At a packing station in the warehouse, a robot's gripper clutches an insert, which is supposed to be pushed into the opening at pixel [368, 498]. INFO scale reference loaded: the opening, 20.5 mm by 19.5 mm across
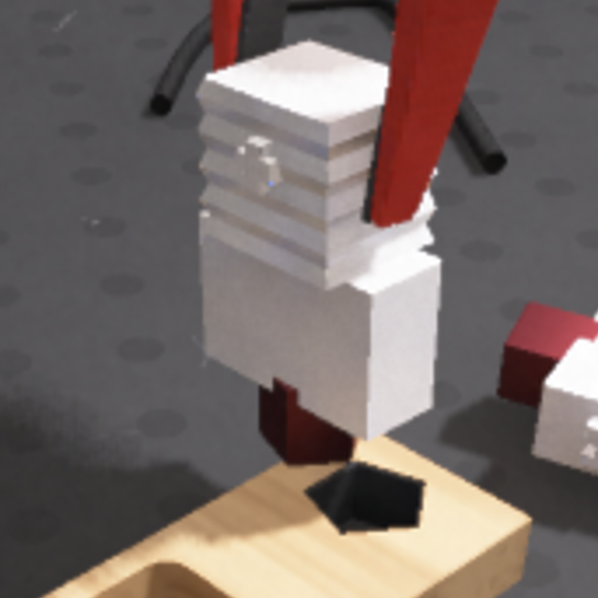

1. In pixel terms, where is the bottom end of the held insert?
x=313, y=441

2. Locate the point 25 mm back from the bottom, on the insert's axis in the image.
x=315, y=316

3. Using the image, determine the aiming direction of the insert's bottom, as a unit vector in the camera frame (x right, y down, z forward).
[0.04, 0.76, 0.65]

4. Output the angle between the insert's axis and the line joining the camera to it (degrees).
57.2

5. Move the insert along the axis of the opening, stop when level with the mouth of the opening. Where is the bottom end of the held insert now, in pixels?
x=313, y=443

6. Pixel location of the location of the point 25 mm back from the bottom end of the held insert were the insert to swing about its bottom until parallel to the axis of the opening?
x=320, y=318

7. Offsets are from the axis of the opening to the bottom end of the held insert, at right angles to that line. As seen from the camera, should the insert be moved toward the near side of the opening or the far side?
near

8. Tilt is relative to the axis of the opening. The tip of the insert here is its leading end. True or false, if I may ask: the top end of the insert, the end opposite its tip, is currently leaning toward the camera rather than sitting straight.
False

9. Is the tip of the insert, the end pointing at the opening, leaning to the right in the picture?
Yes

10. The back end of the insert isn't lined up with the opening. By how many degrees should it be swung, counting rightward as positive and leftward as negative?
+2.1°
